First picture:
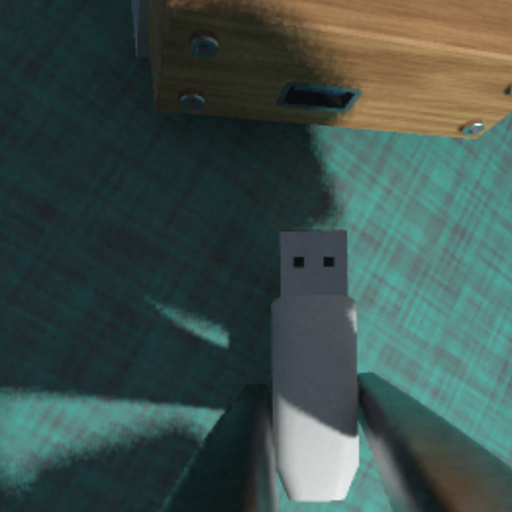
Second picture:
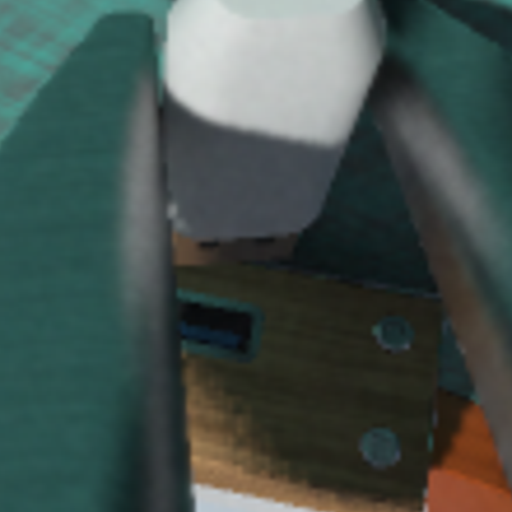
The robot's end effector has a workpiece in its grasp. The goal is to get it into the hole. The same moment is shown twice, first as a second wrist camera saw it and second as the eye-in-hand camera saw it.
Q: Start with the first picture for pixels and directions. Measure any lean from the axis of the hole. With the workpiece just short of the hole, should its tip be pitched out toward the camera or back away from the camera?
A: Out toward the camera
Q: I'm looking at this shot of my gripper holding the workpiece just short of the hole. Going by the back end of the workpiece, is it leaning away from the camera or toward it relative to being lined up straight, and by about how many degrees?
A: Toward the camera, 2°
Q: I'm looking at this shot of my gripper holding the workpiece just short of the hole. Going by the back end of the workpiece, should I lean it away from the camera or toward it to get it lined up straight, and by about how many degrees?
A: Away from the camera, 2°
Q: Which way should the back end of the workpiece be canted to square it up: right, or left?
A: It should be canted right.
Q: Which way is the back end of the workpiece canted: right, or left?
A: It's canted left.
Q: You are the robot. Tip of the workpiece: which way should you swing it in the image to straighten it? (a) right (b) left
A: b
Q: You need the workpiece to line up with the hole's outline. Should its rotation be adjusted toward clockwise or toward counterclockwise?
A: It should be adjusted toward clockwise.
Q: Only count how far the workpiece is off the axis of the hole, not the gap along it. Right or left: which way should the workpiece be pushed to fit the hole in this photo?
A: It should be pushed to the right.
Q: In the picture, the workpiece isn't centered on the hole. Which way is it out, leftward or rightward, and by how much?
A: Leftward, 4 mm
